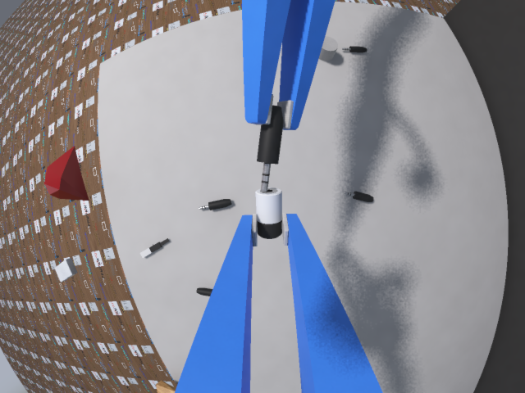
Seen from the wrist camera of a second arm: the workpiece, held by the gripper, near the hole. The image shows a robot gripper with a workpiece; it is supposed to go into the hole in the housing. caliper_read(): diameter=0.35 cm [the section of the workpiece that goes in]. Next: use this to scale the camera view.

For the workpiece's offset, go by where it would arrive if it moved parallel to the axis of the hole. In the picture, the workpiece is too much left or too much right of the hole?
Too much left
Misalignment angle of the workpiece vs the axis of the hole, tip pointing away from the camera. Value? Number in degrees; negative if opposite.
-6
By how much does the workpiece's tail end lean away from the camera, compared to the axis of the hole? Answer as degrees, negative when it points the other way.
6
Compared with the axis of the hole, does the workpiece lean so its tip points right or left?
left
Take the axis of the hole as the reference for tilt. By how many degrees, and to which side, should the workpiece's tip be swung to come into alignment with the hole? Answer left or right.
9 degrees, right
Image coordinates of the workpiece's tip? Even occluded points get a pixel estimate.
(263, 191)
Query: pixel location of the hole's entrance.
(268, 190)
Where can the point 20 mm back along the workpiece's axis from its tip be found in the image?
(269, 150)
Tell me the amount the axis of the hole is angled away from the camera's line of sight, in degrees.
74
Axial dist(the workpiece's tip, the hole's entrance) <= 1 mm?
yes
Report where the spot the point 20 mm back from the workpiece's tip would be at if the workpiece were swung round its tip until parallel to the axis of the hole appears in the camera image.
(262, 150)
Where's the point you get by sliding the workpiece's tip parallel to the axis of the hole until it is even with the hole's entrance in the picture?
(263, 192)
